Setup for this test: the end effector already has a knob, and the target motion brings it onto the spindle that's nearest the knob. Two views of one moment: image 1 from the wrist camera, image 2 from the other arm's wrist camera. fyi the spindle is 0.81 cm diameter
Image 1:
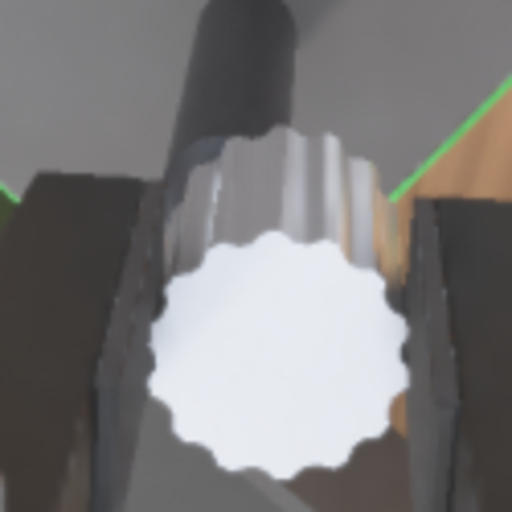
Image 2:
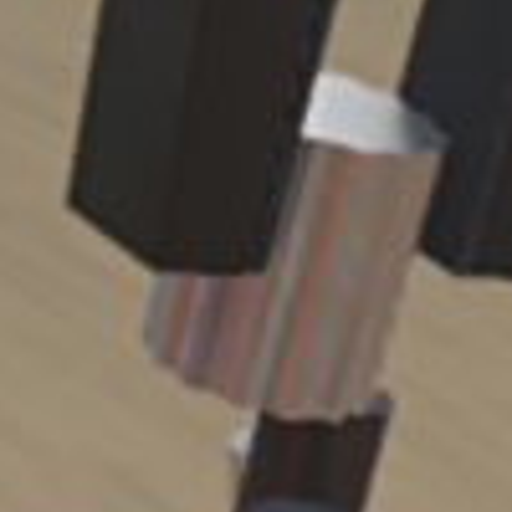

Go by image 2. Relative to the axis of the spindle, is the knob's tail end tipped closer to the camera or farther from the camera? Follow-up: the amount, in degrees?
1° closer
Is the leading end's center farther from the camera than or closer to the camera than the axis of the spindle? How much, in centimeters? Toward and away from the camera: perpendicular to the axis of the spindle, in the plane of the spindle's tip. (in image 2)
0.10 cm closer
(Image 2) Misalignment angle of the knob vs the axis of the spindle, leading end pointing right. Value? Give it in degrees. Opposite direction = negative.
-1
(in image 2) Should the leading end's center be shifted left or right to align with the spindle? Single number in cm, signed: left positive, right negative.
-0.47
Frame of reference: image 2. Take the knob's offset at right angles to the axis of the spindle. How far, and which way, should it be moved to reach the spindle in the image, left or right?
4.7 mm right
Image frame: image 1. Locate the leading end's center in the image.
(285, 235)
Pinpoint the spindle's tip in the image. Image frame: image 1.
(223, 195)
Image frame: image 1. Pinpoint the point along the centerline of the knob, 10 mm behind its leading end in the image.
(281, 302)
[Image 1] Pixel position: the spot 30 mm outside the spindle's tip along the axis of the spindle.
(188, 440)
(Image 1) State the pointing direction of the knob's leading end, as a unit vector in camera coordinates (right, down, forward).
[0.01, -0.22, 0.97]
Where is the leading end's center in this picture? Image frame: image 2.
(258, 368)
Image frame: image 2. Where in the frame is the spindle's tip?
(331, 387)
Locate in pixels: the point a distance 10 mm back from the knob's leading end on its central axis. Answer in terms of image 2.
(298, 216)
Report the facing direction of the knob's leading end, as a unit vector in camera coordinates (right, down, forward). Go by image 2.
[-0.31, 0.84, 0.44]
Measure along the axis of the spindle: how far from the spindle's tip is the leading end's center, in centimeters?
0.03 cm
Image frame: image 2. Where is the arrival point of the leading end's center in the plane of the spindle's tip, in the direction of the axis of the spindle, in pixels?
(256, 372)
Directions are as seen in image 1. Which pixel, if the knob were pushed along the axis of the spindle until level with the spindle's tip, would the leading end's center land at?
(285, 233)
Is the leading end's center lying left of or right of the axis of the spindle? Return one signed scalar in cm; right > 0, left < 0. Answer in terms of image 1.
0.42
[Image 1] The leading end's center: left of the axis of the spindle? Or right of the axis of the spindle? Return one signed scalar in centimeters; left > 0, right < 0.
-0.42
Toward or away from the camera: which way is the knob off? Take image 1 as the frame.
Away from the camera
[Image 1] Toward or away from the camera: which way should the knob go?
Toward the camera
